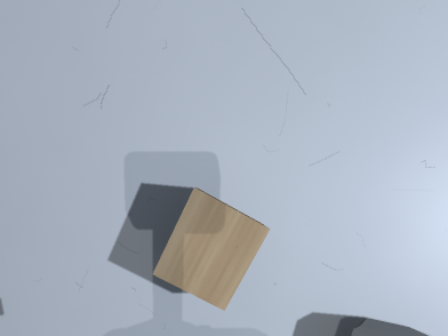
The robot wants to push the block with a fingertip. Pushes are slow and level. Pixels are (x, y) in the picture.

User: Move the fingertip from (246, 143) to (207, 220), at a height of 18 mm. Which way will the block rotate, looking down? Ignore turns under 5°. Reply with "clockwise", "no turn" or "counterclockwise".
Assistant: counterclockwise
